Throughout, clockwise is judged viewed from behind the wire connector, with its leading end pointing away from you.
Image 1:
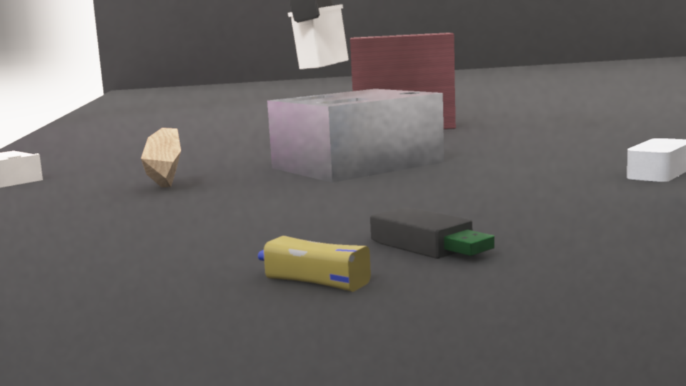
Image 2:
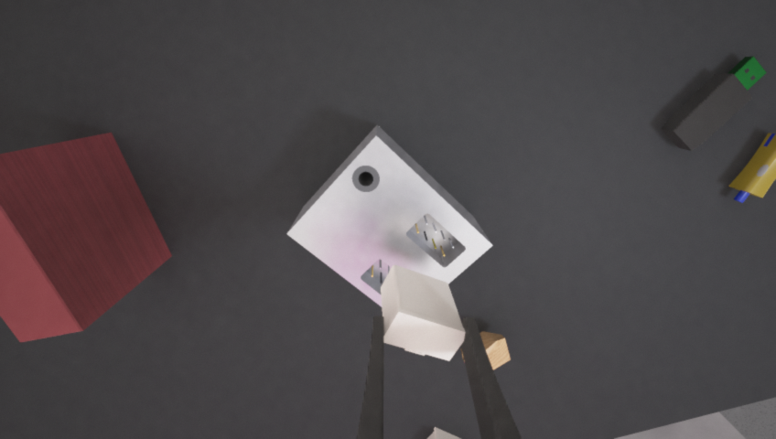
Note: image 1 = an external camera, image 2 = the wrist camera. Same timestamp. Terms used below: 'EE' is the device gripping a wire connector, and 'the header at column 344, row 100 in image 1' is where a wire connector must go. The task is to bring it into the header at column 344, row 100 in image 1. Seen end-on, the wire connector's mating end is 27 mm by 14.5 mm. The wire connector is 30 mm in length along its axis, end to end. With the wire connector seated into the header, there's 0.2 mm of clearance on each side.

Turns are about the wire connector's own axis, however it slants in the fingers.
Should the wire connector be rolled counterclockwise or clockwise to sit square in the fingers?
counterclockwise
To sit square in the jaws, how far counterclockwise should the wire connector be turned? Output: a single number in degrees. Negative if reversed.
23
